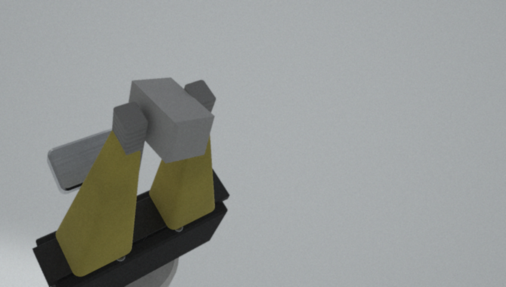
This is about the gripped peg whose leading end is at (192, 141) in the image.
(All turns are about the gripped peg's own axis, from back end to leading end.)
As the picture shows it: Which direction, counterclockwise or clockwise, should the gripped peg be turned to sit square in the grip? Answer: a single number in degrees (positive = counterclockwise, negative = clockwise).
14

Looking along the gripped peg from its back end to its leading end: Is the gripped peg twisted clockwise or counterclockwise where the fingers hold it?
Counterclockwise
